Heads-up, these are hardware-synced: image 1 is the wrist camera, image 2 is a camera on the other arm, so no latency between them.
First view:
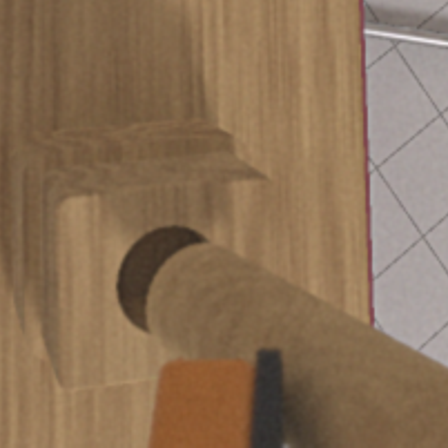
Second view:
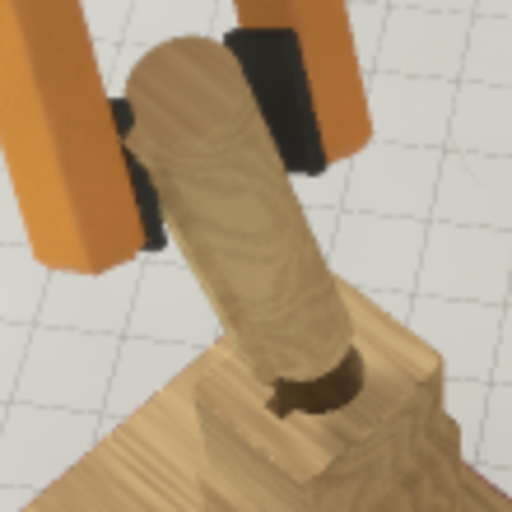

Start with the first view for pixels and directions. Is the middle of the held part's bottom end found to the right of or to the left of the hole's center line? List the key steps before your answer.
Tip at (199, 301), hole at (169, 280)
Gap along the axis ≈ 9.7 mm
Pushed straight in, it lands at (180, 278)
Its miss has a component of 11.2 px to the right
Scale that way ≈ 8.63 px/mm
Offset = 11.2 / 8.63 = 1.3 mm
Final answer: right
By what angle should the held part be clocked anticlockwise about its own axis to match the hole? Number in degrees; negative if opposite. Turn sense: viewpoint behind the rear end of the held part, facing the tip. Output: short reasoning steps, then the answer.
Across its tip, its midline runs from (197, 358) to (200, 244)
Matched to the hole, that would run from (199, 357) to (198, 244)
So it's rolled about 2° clockwise
Final answer: 2
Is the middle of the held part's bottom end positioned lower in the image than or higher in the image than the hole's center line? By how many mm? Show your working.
Tip at (199, 301), hole at (169, 280)
Gap along the axis ≈ 9.7 mm
Pushed straight in, it lands at (180, 278)
Its miss has a component of 0.7 px toward the top of the picture
Scale that way ≈ 8.97 px/mm
Offset = 0.7 / 8.97 = 0.1 mm
Final answer: higher, 0.1 mm
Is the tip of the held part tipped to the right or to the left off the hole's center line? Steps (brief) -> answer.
Tip at (199, 301)
30 mm back along its center line: (333, 388)
If it were straight, that would be at (274, 392)
The difference has a component of 61.9 px to the right
At about 11.04 px/mm, that's 61.9 / 11.04 = 5.6 mm
Its rear end leans asin(5.6 / 30) = 11° that way, so its tip points to the left
Final answer: left
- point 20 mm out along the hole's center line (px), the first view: (208, 330)
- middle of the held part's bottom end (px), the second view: (304, 335)
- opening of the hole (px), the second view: (317, 372)
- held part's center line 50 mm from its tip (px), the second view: (192, 108)
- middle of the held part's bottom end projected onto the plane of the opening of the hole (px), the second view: (310, 379)
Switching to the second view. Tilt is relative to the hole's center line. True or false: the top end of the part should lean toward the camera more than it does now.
False
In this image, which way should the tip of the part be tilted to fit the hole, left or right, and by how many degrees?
Left, 9 degrees
